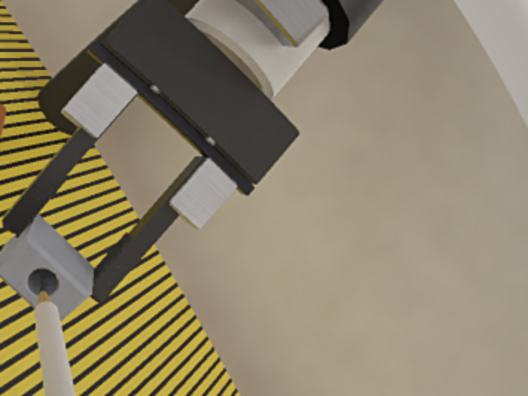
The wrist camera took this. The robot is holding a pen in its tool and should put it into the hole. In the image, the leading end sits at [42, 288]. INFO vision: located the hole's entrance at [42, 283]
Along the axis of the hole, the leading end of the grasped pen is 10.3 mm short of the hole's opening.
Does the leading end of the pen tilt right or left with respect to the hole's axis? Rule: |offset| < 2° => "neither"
Left
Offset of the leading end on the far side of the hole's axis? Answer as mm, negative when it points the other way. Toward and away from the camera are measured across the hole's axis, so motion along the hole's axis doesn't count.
-2
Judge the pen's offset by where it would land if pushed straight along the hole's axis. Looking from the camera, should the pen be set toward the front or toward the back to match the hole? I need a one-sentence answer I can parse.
It should be set toward the back.
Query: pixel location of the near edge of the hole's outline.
[46, 269]
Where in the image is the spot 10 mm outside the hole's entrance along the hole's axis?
[39, 293]
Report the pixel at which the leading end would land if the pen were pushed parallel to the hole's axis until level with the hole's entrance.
[44, 278]
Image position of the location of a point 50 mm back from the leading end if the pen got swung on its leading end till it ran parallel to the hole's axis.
[25, 349]
